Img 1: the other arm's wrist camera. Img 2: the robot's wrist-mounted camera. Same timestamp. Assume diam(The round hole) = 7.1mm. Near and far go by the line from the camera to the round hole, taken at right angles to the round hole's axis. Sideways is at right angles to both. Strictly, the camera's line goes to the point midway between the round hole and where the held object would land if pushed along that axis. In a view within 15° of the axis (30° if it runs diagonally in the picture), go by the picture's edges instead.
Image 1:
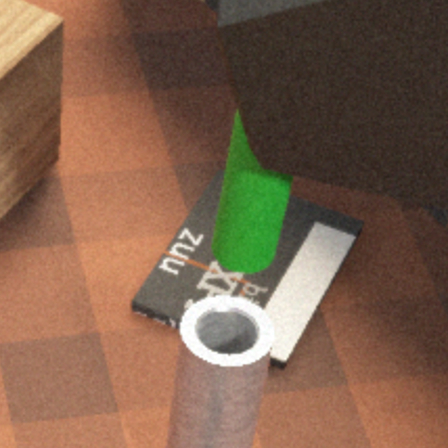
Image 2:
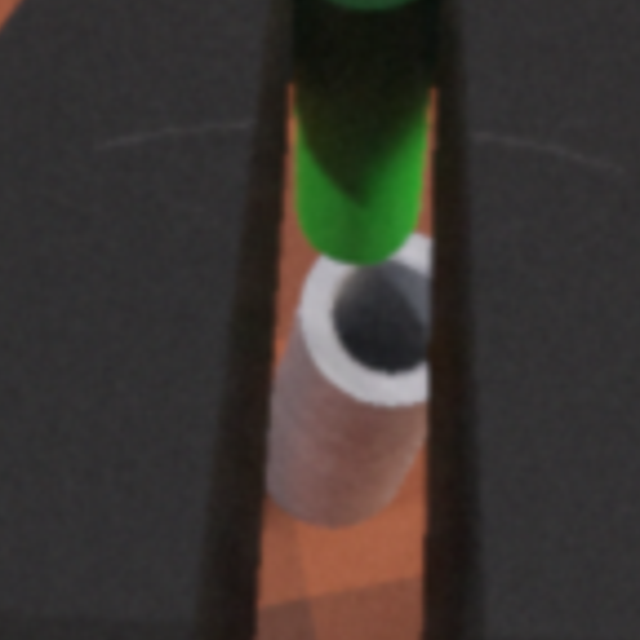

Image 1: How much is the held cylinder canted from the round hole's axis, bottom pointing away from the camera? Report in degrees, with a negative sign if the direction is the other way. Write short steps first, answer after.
If it were straight, the held cylinder would be seen about 46° from end-on
It's seen about 40° from end-on
Its back end leans 46 - 40 = 6° closer to the camera, so its bottom points farther from the camera
So: 6
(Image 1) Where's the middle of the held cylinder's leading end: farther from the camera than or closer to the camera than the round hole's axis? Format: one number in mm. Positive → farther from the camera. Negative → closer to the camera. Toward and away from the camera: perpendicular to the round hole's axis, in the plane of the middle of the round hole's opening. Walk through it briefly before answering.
Image 1: bottom at [243, 248], round hole at [227, 330]
Image 2: bottom at [357, 205], round hole at [389, 314]
Let g be the gap along the axis, d the offset away from image 1's camera, and s the offset to the right in image 1
s ≈ 0.3 mm
In image 1 it looks 8.9 mm out along the axis: 0.68 g + 0.73 d = 8.9
In image 2 it looks -4.0 mm across the axis (right is positive): 0.97 d + 0.25 s = -4.0
Solving: g = 17.6 mm, d = -4.2 mm
So: -4.2
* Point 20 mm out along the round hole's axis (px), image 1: [247, 205]
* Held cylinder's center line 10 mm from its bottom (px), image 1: [256, 186]
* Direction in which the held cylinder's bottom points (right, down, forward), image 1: [-0.05, 0.52, 0.85]
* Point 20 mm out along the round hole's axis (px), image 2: [438, 199]
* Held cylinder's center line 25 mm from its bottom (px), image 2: [365, 22]
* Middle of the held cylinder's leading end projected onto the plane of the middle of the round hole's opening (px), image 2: [322, 306]
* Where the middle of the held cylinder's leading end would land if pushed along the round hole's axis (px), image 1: [225, 356]
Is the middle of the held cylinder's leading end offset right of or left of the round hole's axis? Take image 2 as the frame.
Left
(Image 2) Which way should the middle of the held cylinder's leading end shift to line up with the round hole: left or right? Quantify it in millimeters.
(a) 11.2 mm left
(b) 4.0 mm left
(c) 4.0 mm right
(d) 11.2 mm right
c
